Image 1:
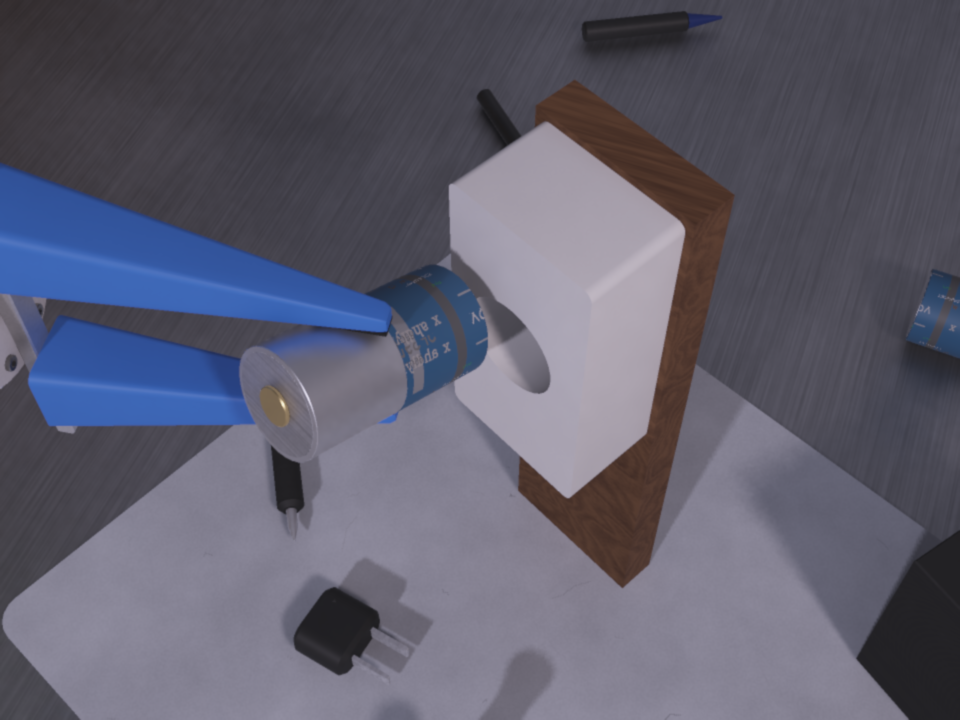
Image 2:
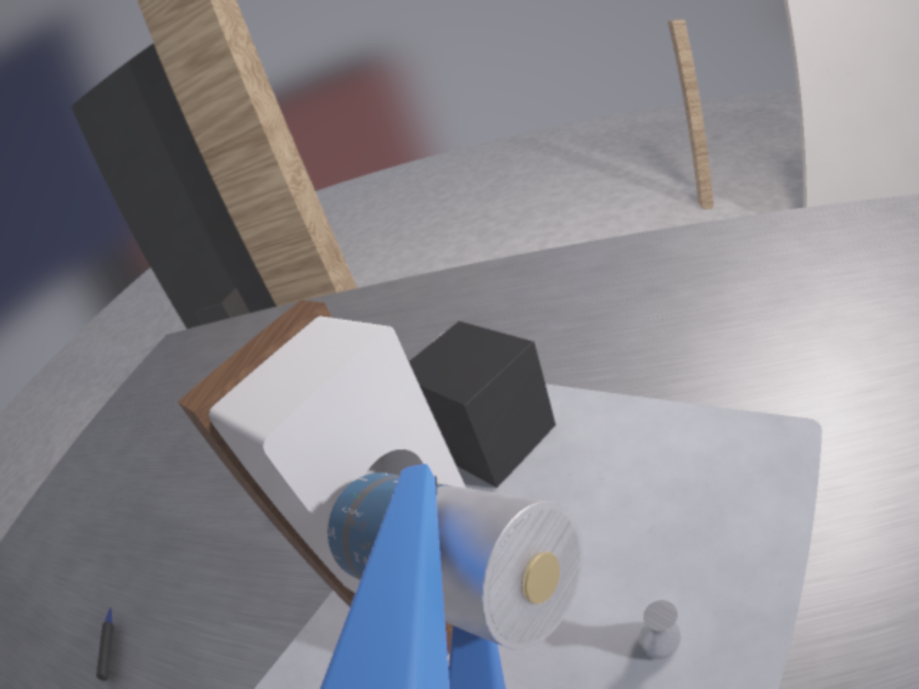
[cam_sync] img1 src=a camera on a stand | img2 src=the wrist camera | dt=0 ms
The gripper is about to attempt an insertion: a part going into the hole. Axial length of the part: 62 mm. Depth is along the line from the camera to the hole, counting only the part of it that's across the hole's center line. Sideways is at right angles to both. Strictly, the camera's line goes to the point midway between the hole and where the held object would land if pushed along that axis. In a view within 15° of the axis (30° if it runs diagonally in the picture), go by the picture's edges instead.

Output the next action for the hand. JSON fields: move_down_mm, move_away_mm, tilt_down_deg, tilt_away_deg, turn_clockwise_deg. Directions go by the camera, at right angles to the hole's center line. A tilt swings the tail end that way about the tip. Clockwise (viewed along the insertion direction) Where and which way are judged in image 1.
{"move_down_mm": 16.8, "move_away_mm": 0.2, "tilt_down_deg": 7, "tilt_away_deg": 13, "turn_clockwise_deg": 0}
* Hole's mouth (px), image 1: (509, 345)
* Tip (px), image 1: (448, 318)
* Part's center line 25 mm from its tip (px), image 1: (382, 351)
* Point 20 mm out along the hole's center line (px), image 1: (458, 384)
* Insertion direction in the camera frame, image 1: [0.74, -0.55, 0.39]
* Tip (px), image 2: (376, 527)
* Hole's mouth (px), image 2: (392, 497)
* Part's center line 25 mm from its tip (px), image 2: (429, 545)
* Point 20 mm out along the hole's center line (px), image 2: (438, 517)
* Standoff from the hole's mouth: 10.4 mm
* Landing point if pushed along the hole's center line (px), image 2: (353, 515)
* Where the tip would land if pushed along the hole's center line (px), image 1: (475, 298)
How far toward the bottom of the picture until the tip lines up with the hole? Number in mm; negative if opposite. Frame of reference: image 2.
-10.6
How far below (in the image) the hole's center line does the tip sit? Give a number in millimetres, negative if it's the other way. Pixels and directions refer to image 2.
10.6
